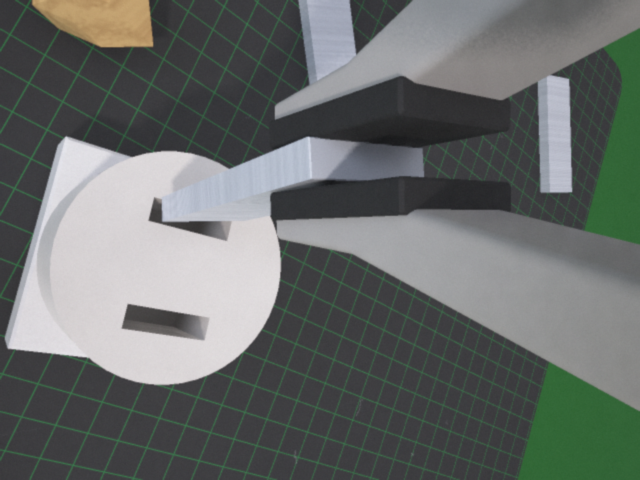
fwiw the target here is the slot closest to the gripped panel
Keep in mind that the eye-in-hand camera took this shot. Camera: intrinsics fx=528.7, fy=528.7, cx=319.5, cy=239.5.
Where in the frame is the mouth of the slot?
(192, 220)

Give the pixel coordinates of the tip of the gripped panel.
(204, 209)

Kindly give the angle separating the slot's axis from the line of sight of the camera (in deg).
20

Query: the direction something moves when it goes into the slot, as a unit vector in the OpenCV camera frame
[-0.55, 0.00, 0.84]

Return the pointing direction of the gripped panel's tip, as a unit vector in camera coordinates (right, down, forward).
[-0.55, 0.06, 0.83]

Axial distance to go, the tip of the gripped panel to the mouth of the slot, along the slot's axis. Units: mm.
9 mm

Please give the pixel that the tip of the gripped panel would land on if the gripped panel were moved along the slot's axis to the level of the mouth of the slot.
(193, 211)

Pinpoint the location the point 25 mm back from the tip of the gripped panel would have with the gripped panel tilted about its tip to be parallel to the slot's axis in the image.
(242, 204)

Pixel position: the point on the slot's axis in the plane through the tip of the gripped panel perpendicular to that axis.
(203, 219)

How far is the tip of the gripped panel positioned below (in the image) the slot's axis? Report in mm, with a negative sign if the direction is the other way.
-3

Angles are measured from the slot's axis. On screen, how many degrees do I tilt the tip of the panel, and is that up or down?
3°, up

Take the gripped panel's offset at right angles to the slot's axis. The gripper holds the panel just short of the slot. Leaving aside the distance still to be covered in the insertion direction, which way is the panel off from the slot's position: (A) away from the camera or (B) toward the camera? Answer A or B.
A

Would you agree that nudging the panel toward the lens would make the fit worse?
No

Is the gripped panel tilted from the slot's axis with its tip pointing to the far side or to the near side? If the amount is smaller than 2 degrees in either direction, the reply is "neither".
neither

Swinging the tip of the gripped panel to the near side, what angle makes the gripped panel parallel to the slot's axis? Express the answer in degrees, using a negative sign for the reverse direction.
-1

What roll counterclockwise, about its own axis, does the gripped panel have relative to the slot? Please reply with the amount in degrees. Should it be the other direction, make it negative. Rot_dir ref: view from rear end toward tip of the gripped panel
15
